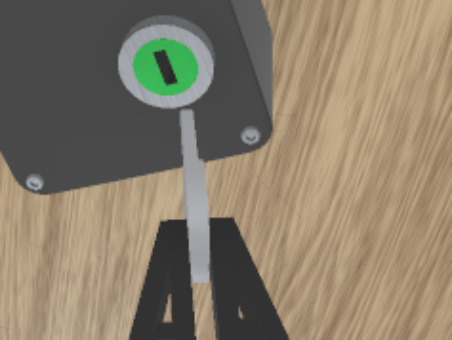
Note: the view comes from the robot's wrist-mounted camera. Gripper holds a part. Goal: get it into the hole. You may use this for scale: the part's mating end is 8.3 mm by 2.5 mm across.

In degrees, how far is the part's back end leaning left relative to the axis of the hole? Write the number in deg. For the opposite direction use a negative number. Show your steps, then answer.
Tip at x=186, y=117
30 mm back along its center line: x=195, y=215
If it were straight, that would be at x=171, y=211
The difference has a component of 24.2 px right
At about 5.6 px/mm, that's 24.2 / 5.6 = 4.3 mm
Its back end leans asin(4.3 / 30) = 8° that way, so its tip points left
So: -8
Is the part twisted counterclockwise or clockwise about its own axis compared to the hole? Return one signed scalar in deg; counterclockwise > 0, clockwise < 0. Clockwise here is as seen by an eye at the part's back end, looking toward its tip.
-18
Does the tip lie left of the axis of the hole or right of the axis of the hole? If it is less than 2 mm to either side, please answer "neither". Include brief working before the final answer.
Tip at x=186, y=117, hole at x=165, y=67
Gap along the axis ≈ 11.7 mm
Pushed straight in, it lands at x=190, y=88
Its miss has a component of 28.6 px right
Scale that way ≈ 4.59 px/mm
Offset = 28.6 / 4.59 = 6.2 mm
So: right
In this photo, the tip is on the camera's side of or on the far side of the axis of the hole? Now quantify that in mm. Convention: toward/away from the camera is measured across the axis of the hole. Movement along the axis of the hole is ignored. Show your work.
Tip at x=186, y=117, hole at x=165, y=67
Gap along the axis ≈ 11.7 mm
Pushed straight in, it lands at x=190, y=88
Its miss has a component of 15.6 px away from the camera
Scale that way ≈ 3.92 px/mm
Offset = 15.6 / 3.92 = 4.0 mm
So: far side, 4.0 mm
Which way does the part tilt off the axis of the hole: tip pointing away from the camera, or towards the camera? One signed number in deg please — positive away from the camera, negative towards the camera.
-1
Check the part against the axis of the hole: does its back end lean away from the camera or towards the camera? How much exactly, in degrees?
away, 1°
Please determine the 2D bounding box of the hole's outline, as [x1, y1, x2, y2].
[152, 49, 178, 85]
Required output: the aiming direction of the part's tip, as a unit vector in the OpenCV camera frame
[-0.02, -0.50, 0.86]
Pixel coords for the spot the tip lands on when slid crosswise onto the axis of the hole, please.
x=159, y=96
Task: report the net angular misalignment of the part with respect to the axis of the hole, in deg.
8°
